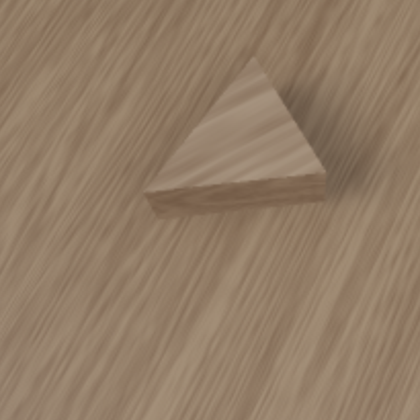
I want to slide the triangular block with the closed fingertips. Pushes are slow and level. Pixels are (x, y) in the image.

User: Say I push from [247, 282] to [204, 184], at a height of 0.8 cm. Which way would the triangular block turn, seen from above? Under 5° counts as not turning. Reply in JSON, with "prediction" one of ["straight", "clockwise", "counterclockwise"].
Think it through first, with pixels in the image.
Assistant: In the image, it goes mostly up.
The center of mass is at [244, 155]. Projected to the push's height, it's at [246, 163].
The push's line passes left of the center of mass.
Pushing up, left of the center of mass, turns it clockwise.
Answer: {"prediction": "clockwise"}
